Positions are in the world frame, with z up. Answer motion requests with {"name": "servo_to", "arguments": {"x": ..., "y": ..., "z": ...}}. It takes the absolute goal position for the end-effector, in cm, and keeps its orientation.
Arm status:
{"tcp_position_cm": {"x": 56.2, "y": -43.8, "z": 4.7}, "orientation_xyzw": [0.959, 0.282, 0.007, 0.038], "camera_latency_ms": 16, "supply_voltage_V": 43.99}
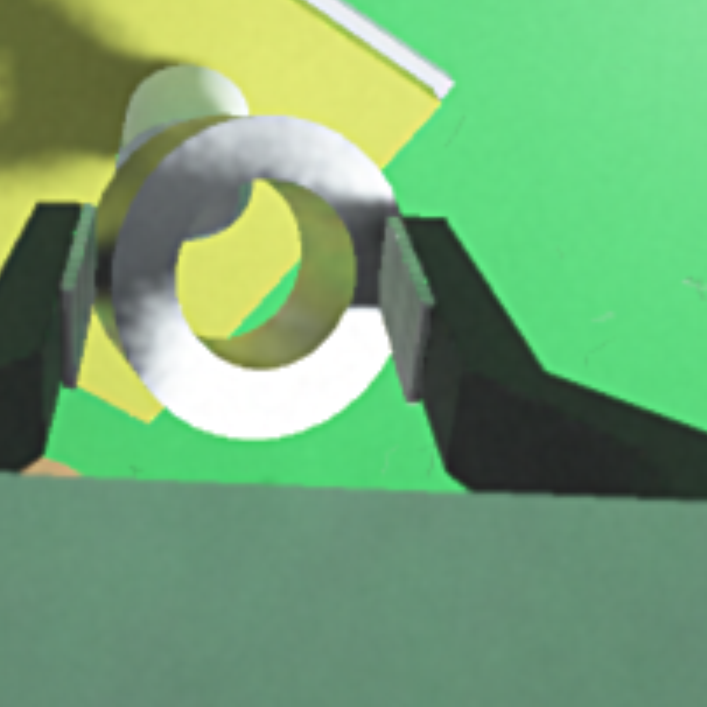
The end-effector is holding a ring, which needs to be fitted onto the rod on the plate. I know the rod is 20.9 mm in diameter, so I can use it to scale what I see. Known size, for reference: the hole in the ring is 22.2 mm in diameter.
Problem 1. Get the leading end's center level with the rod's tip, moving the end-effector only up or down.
{"name": "servo_to", "arguments": {"x": 56.2, "y": -43.8, "z": 3.3}}
